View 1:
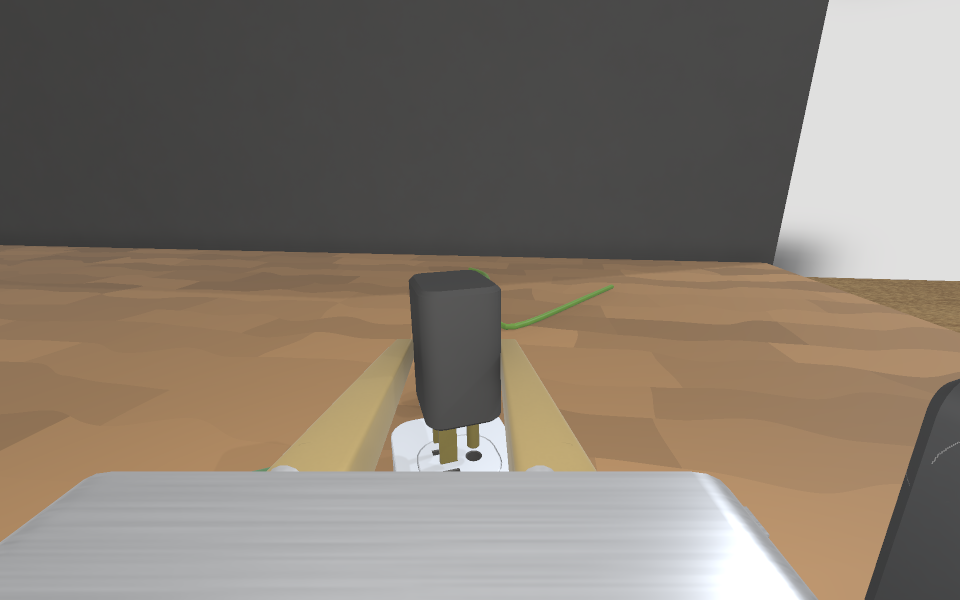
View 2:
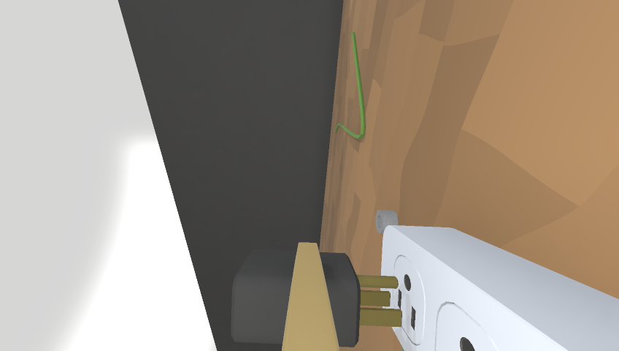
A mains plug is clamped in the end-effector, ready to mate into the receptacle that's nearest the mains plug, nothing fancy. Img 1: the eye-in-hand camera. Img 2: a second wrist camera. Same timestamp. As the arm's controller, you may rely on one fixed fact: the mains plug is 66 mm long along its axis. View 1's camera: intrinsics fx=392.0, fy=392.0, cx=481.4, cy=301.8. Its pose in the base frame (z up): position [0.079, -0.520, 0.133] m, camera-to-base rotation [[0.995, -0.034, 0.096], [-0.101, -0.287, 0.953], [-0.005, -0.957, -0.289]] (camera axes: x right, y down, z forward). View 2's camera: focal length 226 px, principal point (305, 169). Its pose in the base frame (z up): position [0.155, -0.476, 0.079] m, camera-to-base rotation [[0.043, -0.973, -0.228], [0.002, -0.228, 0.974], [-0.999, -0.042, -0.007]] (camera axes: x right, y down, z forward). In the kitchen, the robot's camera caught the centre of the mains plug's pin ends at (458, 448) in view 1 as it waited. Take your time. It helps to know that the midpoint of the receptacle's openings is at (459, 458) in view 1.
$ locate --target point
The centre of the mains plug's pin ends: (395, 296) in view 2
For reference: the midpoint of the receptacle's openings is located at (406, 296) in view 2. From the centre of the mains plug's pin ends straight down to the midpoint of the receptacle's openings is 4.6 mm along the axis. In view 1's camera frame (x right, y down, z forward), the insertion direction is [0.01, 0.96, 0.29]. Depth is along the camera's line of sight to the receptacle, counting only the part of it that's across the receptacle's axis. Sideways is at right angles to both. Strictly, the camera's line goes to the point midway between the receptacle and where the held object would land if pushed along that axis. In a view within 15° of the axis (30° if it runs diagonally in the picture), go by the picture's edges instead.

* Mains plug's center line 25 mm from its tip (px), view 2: (337, 293)
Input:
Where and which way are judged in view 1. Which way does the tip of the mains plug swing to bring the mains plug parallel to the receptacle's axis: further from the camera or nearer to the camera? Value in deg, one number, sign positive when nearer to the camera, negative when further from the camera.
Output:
-0.8
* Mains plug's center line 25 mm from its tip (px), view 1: (456, 389)
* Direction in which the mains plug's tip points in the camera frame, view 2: [1.00, 0.04, -0.01]
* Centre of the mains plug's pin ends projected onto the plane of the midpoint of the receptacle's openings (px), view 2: (406, 296)
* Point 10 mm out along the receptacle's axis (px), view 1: (458, 436)
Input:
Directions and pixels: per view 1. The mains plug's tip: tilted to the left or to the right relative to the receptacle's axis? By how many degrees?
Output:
0.5° right
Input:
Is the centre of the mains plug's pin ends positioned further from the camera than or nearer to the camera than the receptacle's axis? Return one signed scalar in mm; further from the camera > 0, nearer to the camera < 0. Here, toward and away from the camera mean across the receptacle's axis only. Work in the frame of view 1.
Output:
0.0
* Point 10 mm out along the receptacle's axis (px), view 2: (383, 295)
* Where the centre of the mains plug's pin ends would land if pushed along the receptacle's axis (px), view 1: (458, 458)
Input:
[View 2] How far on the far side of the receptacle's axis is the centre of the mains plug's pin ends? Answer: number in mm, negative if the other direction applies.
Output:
0.1
